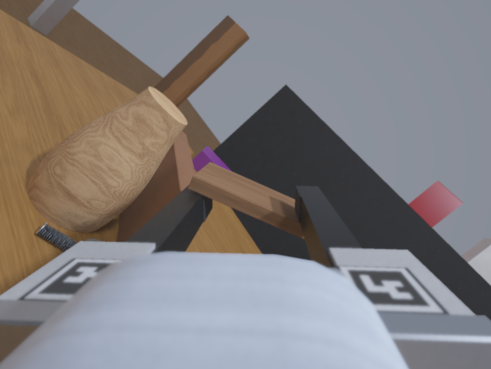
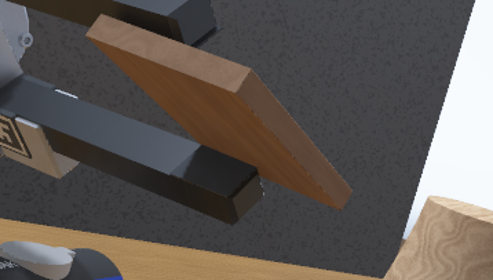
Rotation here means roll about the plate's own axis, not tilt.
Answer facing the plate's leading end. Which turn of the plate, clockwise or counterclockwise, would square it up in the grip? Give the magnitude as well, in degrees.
Clockwise, 23°
